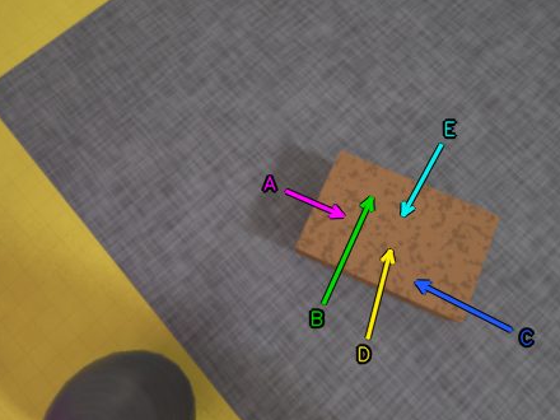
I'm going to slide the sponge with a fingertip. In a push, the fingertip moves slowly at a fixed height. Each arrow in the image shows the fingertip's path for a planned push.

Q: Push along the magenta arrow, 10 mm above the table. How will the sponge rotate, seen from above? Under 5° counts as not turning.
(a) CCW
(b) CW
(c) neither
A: c

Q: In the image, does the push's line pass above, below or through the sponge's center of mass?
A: Through it

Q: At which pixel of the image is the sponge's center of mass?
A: (393, 236)
